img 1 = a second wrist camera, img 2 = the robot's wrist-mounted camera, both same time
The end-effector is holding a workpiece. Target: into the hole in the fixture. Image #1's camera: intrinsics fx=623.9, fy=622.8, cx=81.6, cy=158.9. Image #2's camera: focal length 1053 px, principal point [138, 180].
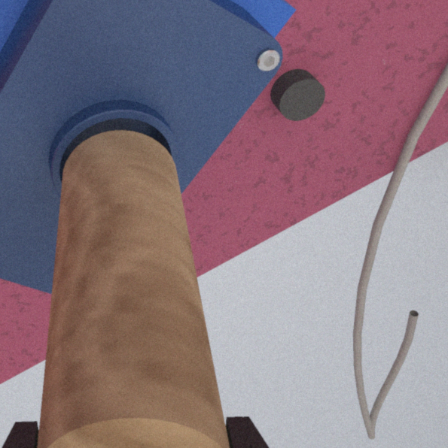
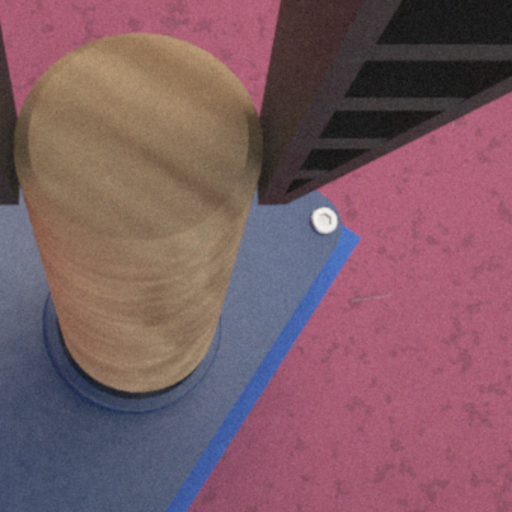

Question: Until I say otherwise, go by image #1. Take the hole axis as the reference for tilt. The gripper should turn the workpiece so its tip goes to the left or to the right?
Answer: So the tip goes to the left.
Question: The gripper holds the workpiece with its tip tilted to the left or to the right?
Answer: The tip is tilted to the right.
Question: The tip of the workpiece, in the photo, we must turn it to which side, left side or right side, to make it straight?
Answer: left
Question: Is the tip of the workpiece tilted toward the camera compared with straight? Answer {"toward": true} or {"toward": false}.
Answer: {"toward": false}
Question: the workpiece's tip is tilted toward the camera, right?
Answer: no
